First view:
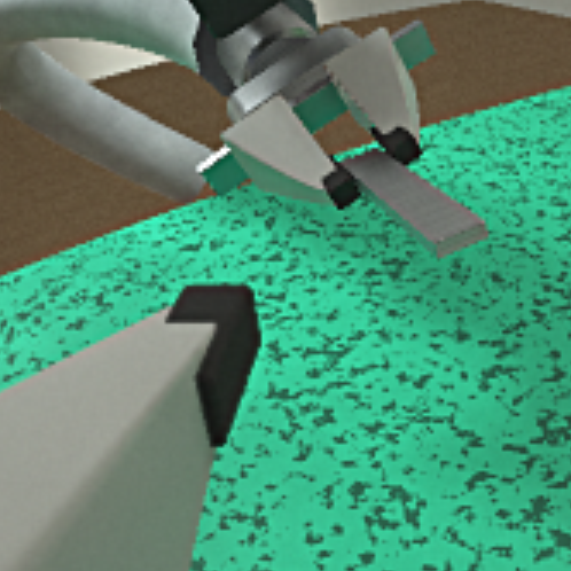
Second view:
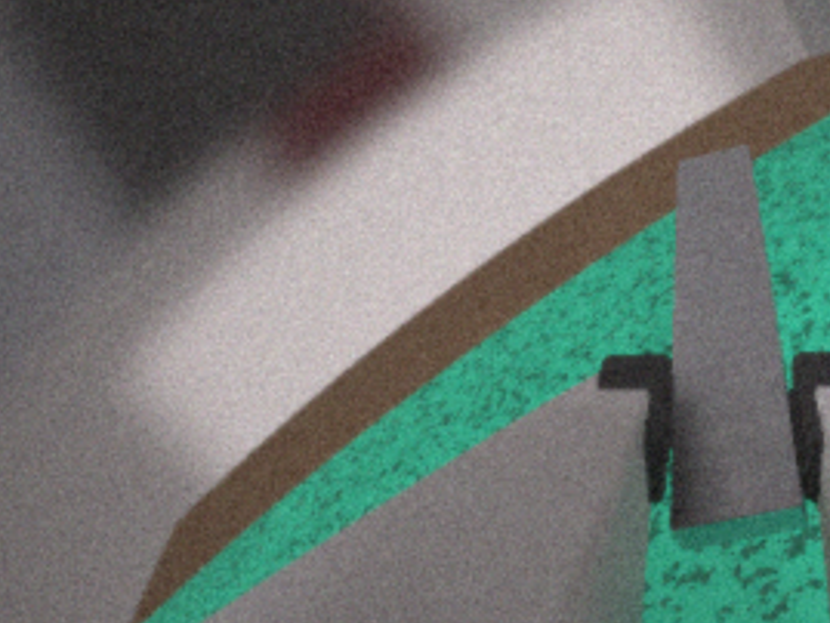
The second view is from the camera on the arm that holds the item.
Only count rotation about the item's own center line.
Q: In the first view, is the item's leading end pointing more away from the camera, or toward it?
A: toward
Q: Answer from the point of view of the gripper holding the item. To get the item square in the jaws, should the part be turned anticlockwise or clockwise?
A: clockwise
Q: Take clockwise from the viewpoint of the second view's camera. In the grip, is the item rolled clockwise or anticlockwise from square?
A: anticlockwise
